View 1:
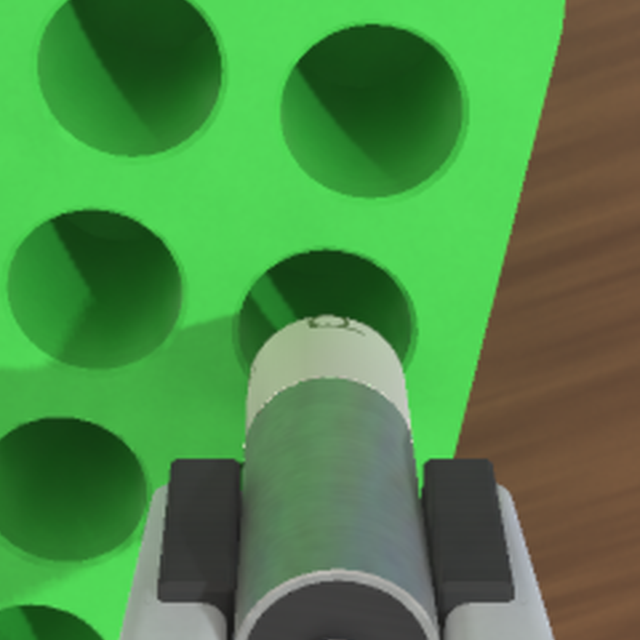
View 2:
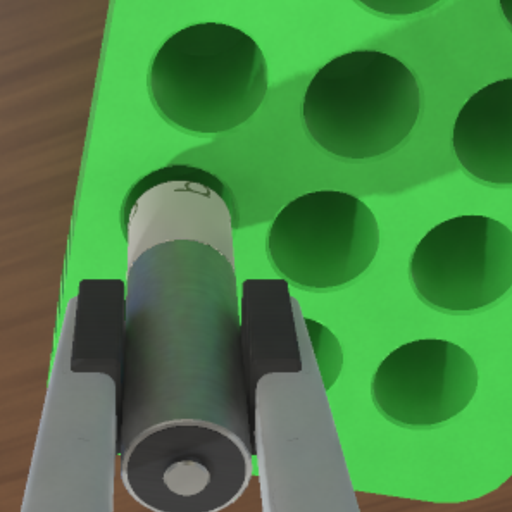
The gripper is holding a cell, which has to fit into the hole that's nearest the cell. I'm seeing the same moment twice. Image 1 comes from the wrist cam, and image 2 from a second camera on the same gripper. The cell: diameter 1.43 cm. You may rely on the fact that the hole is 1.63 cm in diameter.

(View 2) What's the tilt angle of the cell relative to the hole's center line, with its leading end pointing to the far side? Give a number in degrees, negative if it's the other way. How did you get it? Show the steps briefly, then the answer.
If it were straight, the cell would be seen about 28° from end-on
It's seen about 32° from end-on
Its tail end leans 32 - 28 = 4° to the far side, so its leading end points to the near side
Answer: -4
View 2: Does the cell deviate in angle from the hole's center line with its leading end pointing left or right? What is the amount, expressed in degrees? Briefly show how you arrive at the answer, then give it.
Leading end at (179, 223)
50 mm back along its center line: (186, 471)
If it were straight, that would be at (186, 440)
The difference has a component of 1.2 px left
At about 9.34 px/mm, that's 1.2 / 9.34 = 0.1 mm
Its tail end leans asin(0.1 / 50) = 0° that way
Answer: 0°
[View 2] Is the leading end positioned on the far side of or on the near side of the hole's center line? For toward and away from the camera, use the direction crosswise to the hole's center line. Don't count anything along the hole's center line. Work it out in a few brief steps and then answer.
View 2: leading end at (179, 223), hole at (179, 217)
View 1: leading end at (326, 388), hole at (324, 332)
Let g be the gap along the axis, d the offset away from view 2's camera, and s the offset to the right in view 2
s ≈ 0.0 mm
In view 2 it looks 0.8 mm out along the axis: 0.46 g + 0.89 d = 0.8
In view 1 it looks 5.1 mm out along the axis: 0.43 g - 0.9 d = 5.1
Solving: g = 6.6 mm, d = -2.5 mm
Answer: Near side
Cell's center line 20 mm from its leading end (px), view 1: (330, 480)
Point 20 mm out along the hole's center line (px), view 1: (328, 434)
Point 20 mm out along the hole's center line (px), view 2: (181, 287)
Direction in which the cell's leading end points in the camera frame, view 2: [0.00, -0.54, 0.84]
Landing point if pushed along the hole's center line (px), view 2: (179, 202)
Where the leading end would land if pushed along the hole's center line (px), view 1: (325, 356)
